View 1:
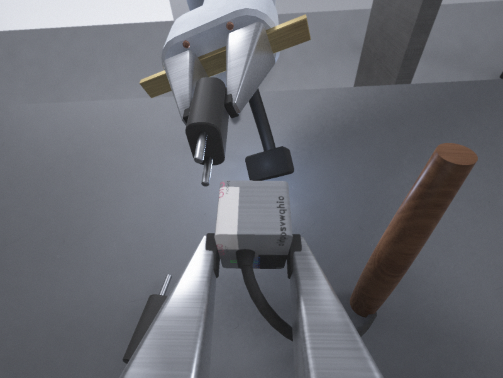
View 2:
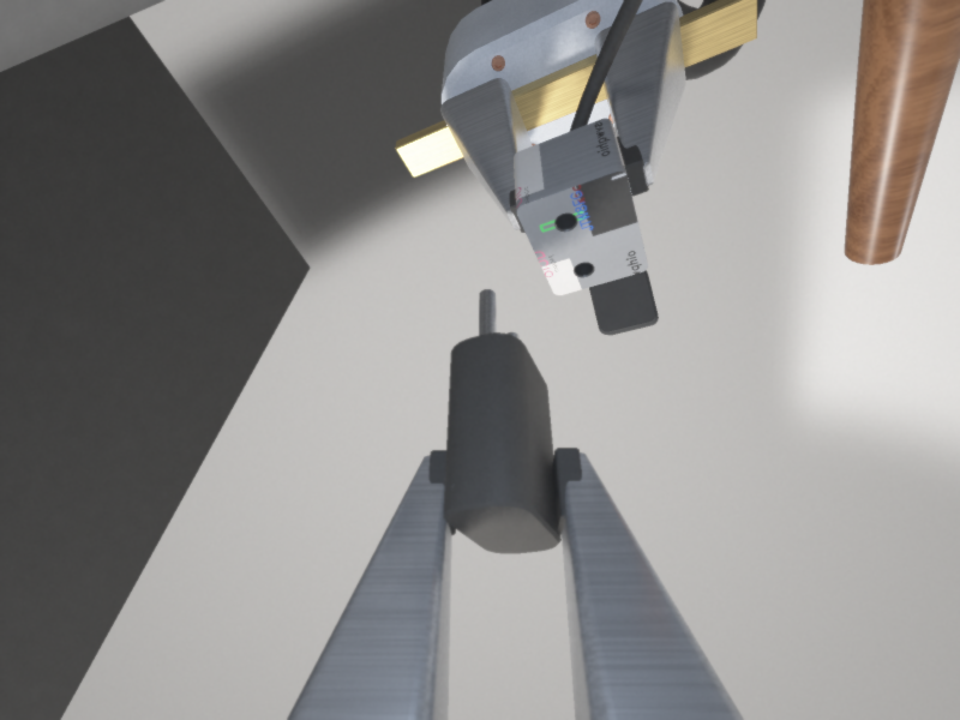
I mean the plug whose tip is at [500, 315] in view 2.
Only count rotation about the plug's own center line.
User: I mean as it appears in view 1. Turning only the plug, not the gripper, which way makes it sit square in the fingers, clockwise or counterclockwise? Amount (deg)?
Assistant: Counterclockwise, 19°
